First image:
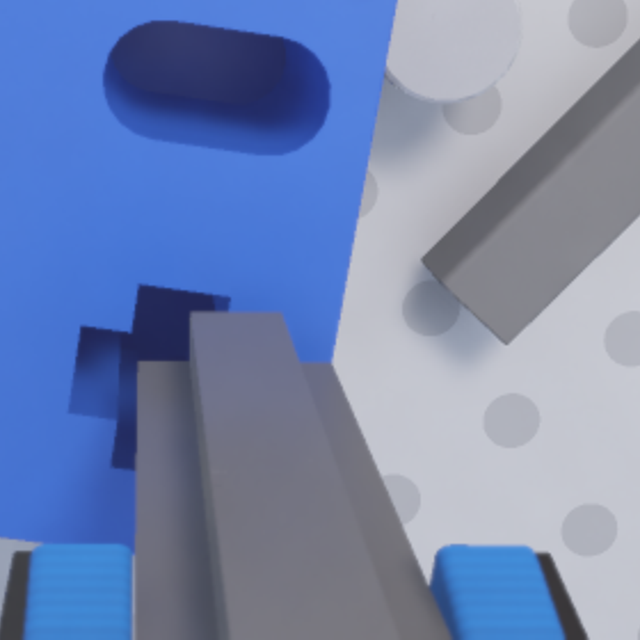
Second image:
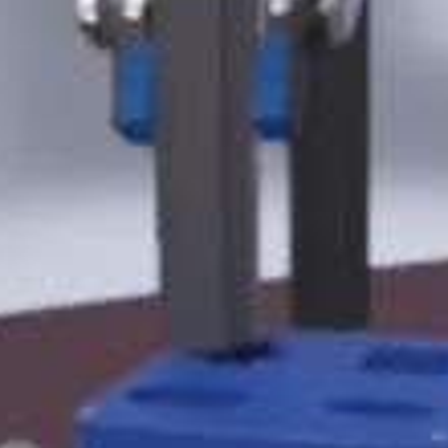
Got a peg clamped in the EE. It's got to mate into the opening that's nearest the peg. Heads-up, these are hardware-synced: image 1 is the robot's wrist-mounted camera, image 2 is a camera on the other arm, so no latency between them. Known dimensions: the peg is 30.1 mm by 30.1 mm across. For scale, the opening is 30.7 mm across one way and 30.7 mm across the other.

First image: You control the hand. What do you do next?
Roll the peg 7.9° clockwise, as seen from its tail end. Move the peg 9.5 mm left and 3.5 mm toward the camera. Then guide it straight in.
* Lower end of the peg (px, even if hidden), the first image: (233, 402)
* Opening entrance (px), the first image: (169, 383)
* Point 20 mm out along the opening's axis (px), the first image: (173, 433)
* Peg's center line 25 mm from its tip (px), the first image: (246, 470)
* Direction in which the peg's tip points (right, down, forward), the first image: [0.00, -0.15, 0.99]
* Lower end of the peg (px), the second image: (211, 341)
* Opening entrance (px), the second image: (241, 351)
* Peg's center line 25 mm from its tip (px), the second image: (209, 263)
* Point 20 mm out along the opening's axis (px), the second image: (239, 289)
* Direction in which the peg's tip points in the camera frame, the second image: [-0.01, 0.95, 0.31]
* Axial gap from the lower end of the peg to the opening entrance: 2.8 mm
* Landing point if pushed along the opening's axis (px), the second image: (211, 349)
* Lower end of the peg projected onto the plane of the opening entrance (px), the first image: (232, 395)
